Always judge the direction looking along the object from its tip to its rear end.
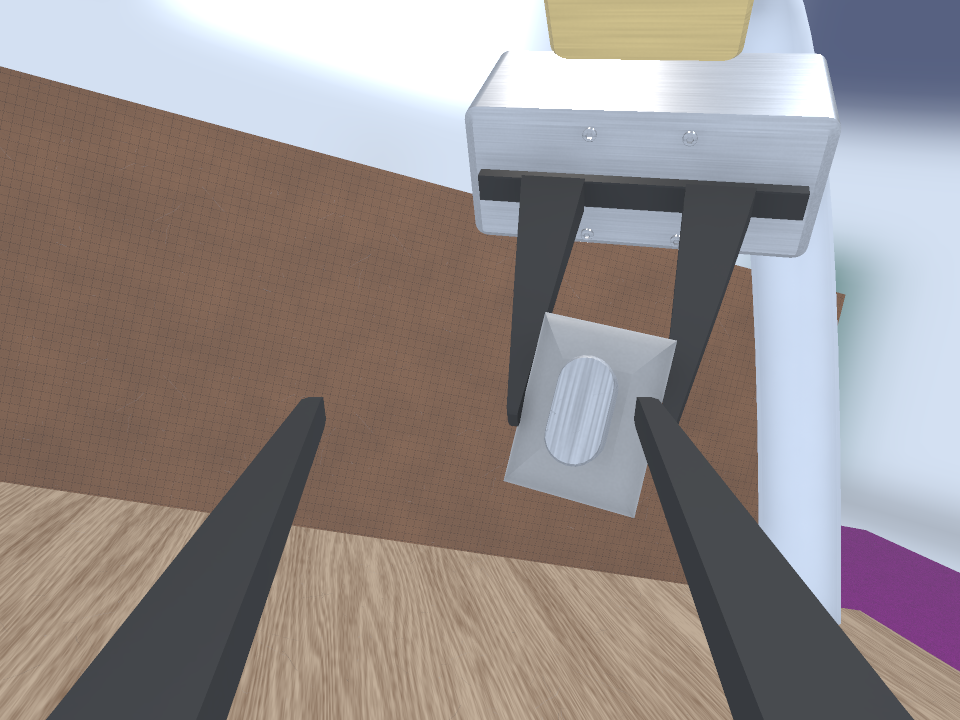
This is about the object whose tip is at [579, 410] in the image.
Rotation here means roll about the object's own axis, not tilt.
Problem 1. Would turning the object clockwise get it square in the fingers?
No
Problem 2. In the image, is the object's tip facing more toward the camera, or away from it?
Toward
